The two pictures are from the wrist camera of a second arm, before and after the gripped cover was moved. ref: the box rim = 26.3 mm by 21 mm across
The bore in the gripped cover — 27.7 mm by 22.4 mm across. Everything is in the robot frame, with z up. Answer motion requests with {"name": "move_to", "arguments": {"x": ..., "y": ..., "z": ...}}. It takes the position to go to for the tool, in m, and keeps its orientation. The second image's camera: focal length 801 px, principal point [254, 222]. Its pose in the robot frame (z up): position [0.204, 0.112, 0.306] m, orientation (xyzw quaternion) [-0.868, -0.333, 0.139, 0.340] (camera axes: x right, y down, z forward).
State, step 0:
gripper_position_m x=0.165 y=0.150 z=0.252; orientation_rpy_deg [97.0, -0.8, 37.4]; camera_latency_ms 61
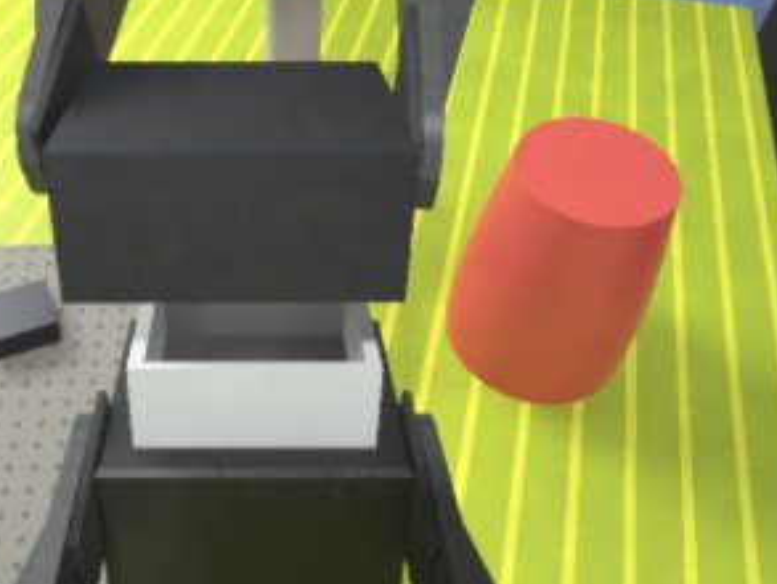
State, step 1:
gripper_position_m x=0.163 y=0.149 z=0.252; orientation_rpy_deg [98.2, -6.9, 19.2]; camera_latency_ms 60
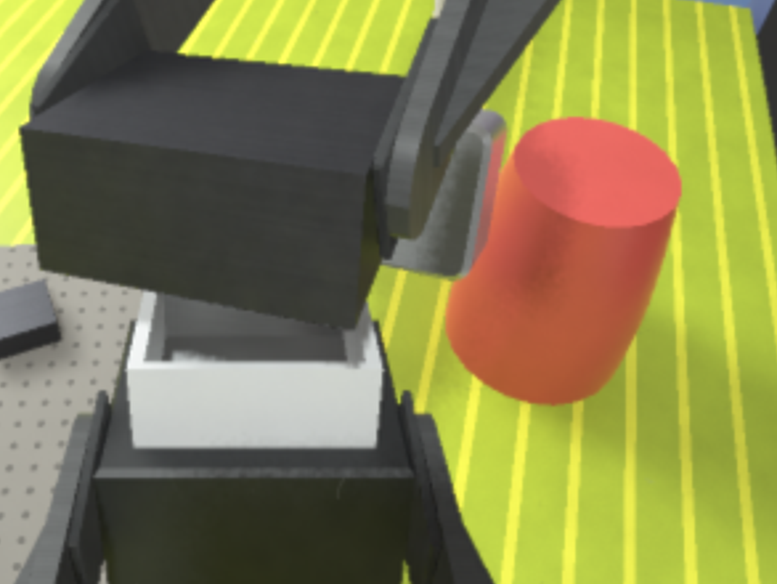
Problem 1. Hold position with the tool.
{"name": "move_to", "arguments": {"x": 0.163, "y": 0.149, "z": 0.252}}
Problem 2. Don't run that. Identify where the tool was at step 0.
x=0.165 y=0.150 z=0.252
